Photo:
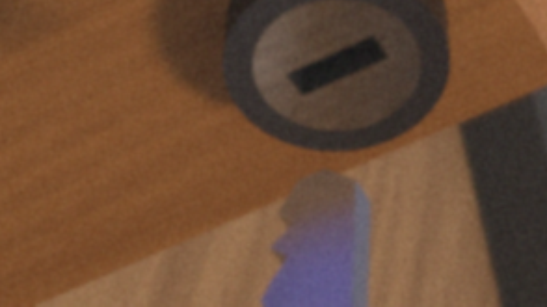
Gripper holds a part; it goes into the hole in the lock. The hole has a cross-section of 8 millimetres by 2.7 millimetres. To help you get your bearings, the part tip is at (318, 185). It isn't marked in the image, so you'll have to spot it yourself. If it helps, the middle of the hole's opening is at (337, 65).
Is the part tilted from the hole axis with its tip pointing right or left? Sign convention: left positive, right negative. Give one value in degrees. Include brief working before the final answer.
Tip at (318, 185)
10 mm back along its center line: (312, 274)
If it were straight, that would be at (316, 284)
The difference has a component of 4.2 px left
At about 14.51 px/mm, that's 4.2 / 14.51 = 0.3 mm
Its rear end leans asin(0.3 / 10) = 2° that way, so its tip points right
Answer: -2

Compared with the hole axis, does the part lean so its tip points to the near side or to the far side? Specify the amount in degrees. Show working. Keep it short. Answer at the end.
If it were straight, the part would be seen about 43° from end-on
It's seen about 37° from end-on
Its rear end leans 43 - 37 = 6° to the near side, so its tip points to the far side
Answer: Far side, 6°

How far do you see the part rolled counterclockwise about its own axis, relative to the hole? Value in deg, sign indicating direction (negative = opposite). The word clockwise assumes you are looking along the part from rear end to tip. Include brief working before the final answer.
Across its tip, its midline runs from (304, 191) to (332, 179)
Matched to the hole, that would run from (305, 191) to (332, 179)
So it's rolled about 1° clockwise
Answer: -1

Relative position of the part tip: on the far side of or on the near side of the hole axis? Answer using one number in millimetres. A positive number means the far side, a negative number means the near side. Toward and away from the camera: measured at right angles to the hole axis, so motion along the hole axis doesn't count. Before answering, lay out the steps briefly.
Tip at (318, 185), hole at (337, 65)
Gap along the axis ≈ 14.4 mm
Pushed straight in, it lands at (320, 62)
Its miss has a component of 3.3 px to the near side
Scale that way ≈ 9.71 px/mm
Offset = 3.3 / 9.71 = 0.3 mm
Answer: -0.3
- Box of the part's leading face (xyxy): [297, 168, 339, 202]
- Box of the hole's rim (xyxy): [285, 34, 389, 96]
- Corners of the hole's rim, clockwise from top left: (285, 73), (373, 34), (389, 57), (302, 96)
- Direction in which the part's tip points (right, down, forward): [-0.06, -0.43, 0.90]
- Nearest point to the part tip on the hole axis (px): (336, 188)
